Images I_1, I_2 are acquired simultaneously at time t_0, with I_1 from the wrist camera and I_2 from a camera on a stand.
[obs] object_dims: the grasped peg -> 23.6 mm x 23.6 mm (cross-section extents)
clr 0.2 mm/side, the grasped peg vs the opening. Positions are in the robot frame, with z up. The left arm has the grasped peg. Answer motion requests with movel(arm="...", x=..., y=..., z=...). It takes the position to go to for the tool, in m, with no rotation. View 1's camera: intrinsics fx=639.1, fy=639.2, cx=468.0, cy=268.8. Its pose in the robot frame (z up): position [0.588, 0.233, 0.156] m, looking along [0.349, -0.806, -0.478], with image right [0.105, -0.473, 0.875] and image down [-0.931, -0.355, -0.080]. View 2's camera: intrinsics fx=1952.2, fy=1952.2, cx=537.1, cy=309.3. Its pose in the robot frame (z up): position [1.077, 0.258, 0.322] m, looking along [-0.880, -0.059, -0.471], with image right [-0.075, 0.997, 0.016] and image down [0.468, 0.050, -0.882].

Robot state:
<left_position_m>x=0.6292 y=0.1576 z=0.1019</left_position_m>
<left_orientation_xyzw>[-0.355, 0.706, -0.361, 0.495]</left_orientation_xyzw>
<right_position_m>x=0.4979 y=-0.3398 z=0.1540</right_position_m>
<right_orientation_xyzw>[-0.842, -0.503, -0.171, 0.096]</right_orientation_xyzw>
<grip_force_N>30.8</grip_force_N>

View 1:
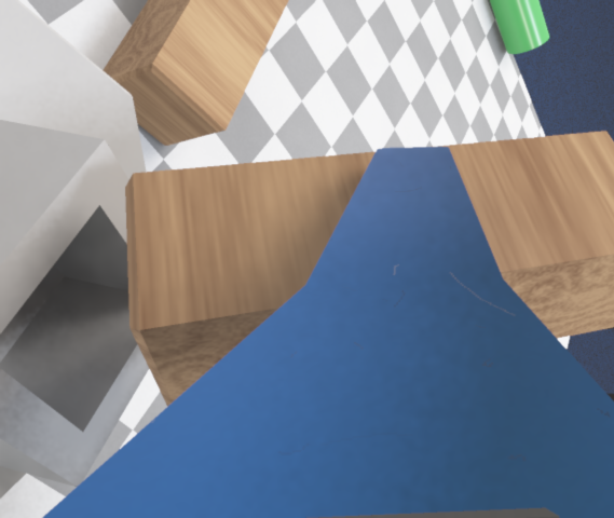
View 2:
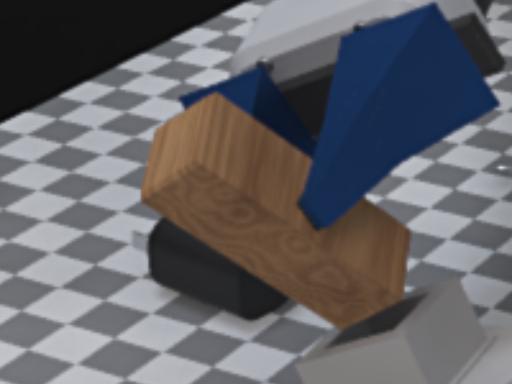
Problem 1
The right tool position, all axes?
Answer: x=0.4979 y=-0.3398 z=0.1540

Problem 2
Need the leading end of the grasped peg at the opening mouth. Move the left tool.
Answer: movel(arm="left", x=0.6271, y=0.1565, z=0.0888)

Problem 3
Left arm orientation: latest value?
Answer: [-0.355, 0.706, -0.361, 0.495]

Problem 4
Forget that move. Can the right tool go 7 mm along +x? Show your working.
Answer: Now at x=0.4979 y=-0.3398 z=0.1540
Move by x=0.0070 y=0.0000 z=0.0000
x: 0.4979 + 0.0070 = 0.5049
y: -0.3398 + 0.0000 = -0.3398
z: 0.1540 + 0.0000 = 0.1540
So: movel(arm="right", x=0.5049, y=-0.3398, z=0.1540)
